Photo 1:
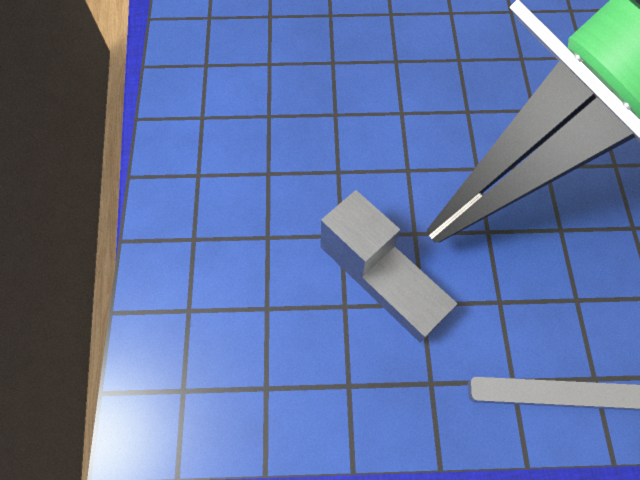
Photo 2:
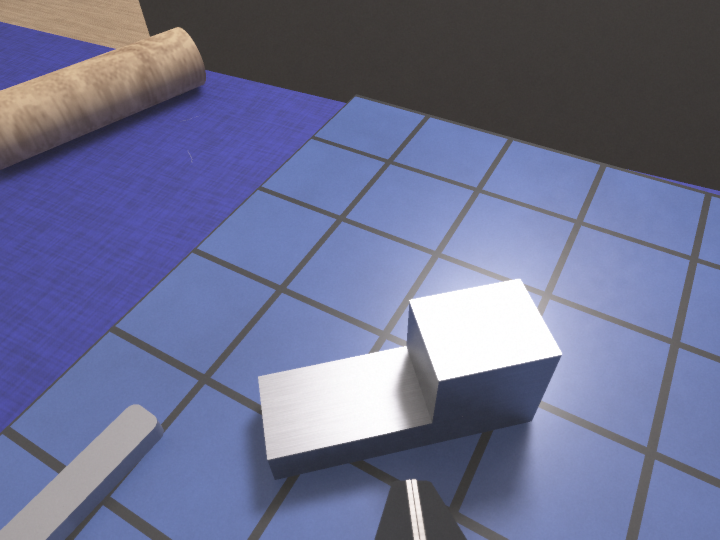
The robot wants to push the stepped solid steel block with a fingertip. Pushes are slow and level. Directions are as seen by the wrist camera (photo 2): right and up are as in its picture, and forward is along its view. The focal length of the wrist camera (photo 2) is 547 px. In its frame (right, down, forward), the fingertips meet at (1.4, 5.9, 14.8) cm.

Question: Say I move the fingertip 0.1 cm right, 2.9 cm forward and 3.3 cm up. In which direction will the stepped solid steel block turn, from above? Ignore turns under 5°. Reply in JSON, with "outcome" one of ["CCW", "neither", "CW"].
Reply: {"outcome": "neither"}

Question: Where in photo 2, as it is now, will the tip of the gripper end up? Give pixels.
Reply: (405, 349)

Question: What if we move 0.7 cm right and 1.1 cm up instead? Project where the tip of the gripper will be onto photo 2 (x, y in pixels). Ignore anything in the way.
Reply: (437, 446)

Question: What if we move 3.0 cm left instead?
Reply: (301, 486)
